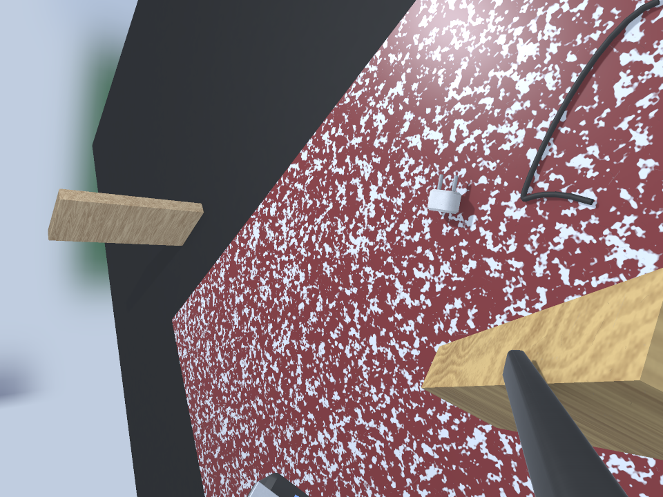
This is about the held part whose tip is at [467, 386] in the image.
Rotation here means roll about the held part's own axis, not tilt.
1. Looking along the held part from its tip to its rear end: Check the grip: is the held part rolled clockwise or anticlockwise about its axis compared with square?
Anticlockwise

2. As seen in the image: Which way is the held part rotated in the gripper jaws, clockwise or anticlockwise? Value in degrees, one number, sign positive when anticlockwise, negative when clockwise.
-27

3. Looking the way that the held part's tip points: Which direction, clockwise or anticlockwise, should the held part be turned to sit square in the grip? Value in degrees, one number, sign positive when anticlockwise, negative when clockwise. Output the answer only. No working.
27
